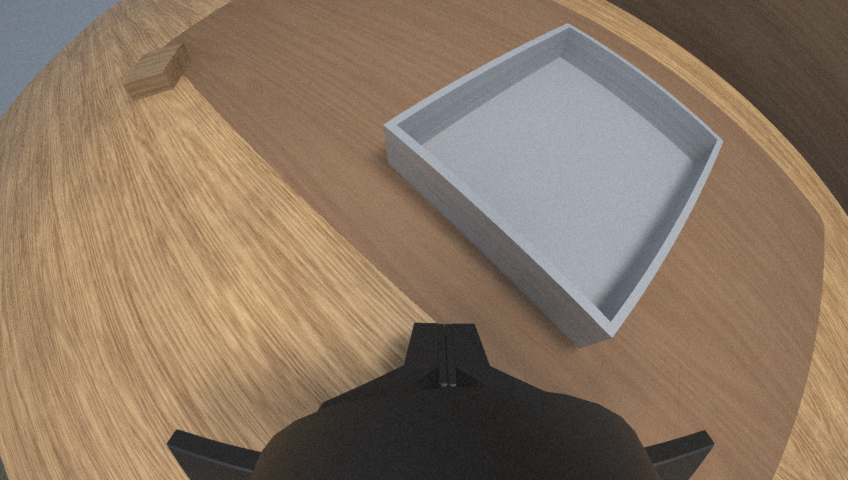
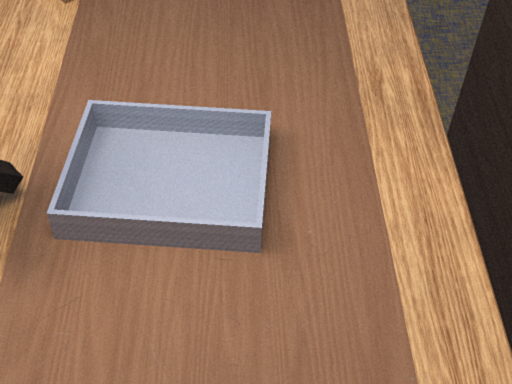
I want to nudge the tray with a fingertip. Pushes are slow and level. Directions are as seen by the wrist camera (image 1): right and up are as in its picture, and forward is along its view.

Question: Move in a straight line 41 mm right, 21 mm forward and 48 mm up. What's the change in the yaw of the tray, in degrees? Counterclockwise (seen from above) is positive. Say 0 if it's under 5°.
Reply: 0

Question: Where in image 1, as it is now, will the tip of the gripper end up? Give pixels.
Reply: (540, 208)

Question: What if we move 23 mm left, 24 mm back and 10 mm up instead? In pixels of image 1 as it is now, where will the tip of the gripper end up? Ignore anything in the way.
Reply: (365, 329)

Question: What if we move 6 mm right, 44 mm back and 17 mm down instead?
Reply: (475, 458)
